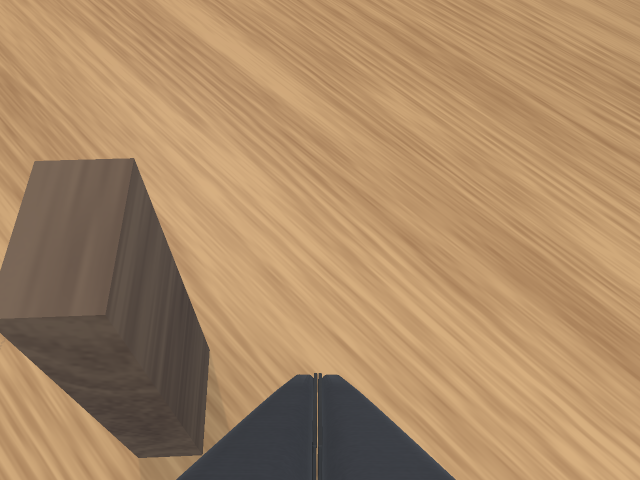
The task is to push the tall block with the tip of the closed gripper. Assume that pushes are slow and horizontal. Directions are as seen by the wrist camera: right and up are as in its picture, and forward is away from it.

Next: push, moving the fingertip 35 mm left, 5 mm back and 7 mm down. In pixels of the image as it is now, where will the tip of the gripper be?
[152, 425]

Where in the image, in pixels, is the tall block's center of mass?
[136, 339]

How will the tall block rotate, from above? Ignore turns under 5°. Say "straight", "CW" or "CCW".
CW
